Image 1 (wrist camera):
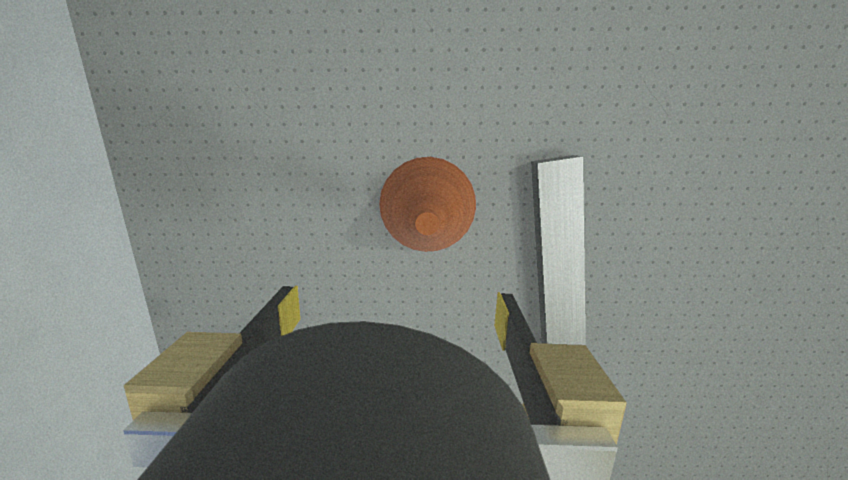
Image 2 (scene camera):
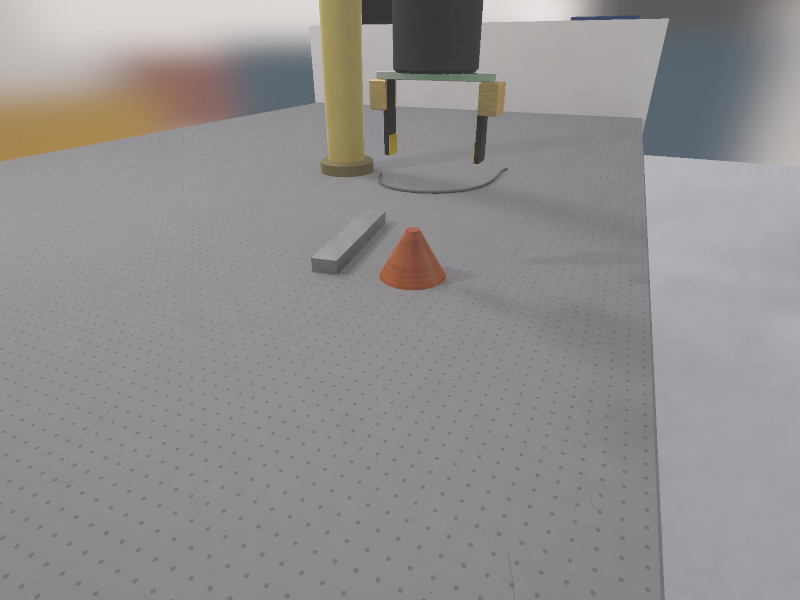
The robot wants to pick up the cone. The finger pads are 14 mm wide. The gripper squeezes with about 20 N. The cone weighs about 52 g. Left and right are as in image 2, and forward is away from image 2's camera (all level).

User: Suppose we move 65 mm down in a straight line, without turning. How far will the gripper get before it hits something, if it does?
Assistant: All the way
